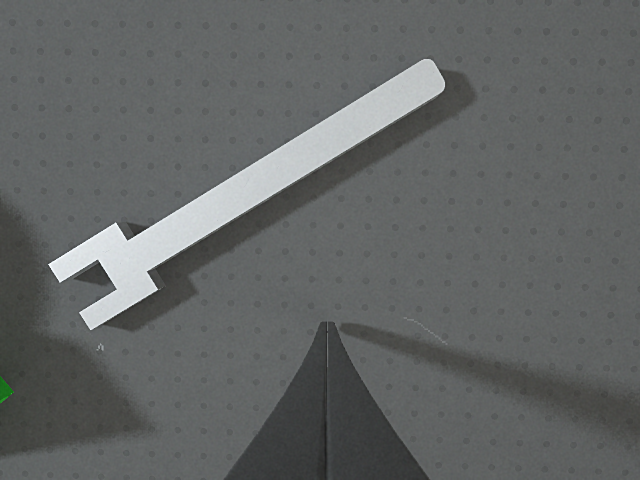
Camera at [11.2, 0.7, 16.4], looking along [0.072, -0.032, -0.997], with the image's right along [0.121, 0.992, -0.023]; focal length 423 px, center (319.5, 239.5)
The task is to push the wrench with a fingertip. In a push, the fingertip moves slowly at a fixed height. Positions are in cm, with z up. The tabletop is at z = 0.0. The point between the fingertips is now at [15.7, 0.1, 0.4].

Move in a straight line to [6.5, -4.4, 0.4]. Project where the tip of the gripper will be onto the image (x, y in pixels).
[178, 98]

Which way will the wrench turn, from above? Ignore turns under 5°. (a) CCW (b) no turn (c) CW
a

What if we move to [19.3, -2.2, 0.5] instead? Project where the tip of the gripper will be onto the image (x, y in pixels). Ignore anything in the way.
[280, 422]

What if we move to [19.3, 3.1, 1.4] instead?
[421, 420]

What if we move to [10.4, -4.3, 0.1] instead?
[199, 203]
